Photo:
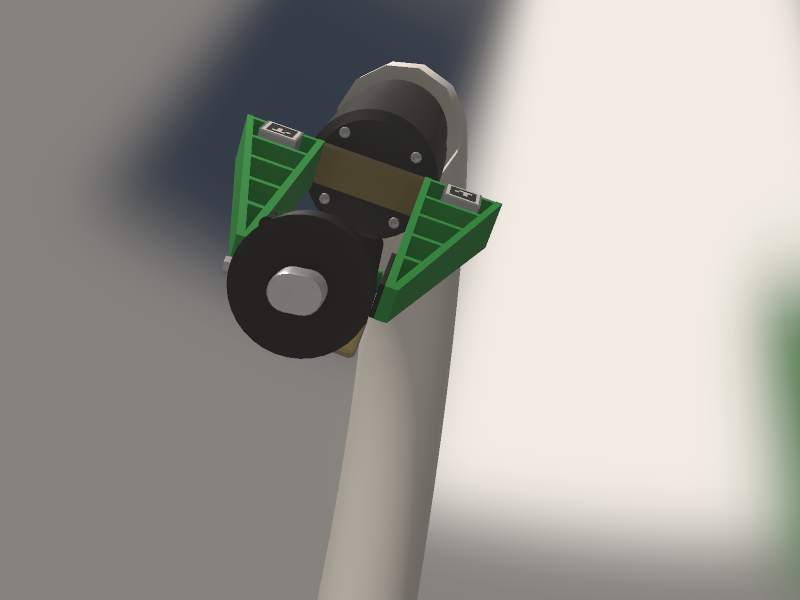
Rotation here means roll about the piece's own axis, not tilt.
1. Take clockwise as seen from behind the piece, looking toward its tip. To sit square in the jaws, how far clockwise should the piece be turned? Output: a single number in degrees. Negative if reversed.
-7.4
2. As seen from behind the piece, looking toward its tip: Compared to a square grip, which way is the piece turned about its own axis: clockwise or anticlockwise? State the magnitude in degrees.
clockwise, 7.4°
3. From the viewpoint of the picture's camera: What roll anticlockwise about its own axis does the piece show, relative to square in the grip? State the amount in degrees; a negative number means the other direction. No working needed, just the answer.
7.4
